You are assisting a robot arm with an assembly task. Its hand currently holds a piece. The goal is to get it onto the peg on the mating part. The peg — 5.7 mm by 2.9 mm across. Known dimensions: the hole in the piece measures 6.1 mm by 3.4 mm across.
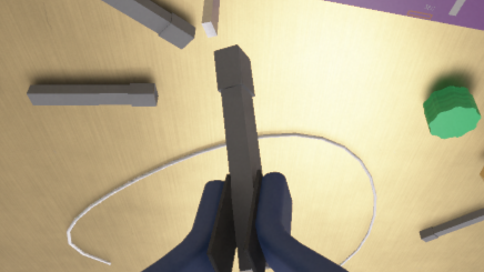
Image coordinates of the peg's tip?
[209, 29]
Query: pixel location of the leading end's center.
[232, 54]
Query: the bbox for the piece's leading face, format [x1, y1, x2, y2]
[212, 43, 250, 65]
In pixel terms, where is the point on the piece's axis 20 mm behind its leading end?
[239, 114]
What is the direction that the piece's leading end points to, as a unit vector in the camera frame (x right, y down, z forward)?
[-0.17, -0.92, 0.36]
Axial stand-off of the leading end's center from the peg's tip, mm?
3.5 mm
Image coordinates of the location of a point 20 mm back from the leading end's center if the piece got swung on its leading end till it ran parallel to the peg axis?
[230, 103]
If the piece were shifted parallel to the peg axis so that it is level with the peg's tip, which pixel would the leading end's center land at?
[232, 47]
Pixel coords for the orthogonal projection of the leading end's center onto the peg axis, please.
[208, 37]
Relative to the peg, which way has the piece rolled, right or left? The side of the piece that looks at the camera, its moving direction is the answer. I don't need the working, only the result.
left
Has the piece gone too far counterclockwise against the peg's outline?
Yes
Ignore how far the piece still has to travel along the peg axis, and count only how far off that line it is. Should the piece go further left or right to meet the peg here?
left
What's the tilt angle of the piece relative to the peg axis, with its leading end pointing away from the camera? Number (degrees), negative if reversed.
-16.5
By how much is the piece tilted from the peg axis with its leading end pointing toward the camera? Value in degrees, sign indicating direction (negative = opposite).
16.5
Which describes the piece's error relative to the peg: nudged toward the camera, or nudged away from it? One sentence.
It's nudged away from the camera.
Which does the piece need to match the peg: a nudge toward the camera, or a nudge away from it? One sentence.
It needs a nudge toward the camera.
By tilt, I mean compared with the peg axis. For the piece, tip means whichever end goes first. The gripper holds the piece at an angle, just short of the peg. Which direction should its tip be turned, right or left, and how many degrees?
Right, 8.5 degrees
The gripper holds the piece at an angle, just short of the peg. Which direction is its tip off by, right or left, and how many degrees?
Left, 8.5 degrees
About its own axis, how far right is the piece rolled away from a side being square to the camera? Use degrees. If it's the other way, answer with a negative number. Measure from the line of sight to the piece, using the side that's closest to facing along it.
-20.1
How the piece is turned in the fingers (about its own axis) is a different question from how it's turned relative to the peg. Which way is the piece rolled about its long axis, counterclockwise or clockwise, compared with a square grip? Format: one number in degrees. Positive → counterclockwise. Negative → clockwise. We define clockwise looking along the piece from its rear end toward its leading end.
5.3
